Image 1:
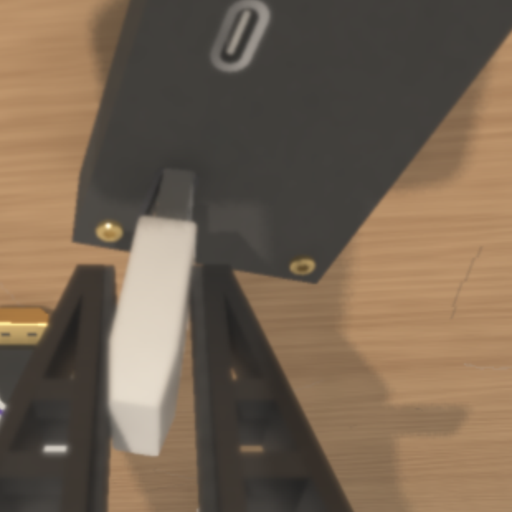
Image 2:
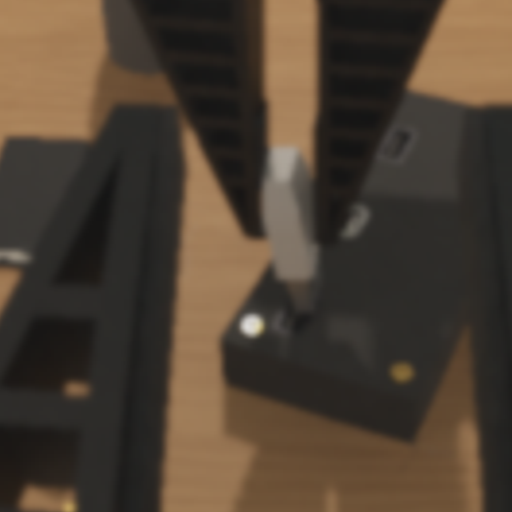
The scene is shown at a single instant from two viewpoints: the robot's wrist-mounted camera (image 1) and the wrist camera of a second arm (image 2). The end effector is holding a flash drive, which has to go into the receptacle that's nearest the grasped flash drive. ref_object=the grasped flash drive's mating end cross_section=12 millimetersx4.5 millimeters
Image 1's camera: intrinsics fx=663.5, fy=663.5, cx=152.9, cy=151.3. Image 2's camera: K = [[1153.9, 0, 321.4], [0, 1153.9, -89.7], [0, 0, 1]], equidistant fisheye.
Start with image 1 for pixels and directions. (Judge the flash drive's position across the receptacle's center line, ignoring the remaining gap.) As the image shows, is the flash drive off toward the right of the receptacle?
Yes
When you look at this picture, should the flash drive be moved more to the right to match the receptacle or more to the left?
left
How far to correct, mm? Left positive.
1.8 mm
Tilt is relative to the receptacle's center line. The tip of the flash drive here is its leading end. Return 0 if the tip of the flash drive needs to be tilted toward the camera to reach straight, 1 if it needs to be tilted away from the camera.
0
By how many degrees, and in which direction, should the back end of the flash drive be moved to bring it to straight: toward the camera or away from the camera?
3°, away from the camera
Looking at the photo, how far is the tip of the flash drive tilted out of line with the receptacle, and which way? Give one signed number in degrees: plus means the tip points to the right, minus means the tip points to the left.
9°
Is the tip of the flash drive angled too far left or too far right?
Too far right
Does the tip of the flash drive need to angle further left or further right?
Further left
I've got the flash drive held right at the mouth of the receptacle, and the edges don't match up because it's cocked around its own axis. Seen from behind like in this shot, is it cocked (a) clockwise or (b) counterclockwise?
b
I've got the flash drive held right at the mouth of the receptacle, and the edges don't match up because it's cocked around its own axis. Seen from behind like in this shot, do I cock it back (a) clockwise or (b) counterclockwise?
a
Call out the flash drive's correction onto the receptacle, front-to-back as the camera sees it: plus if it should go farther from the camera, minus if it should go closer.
+3.2 mm
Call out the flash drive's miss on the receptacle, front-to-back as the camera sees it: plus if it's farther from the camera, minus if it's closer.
-3.2 mm
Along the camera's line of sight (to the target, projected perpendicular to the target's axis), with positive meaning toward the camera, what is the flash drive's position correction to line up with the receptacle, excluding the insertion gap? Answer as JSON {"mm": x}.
{"mm": -3.2}
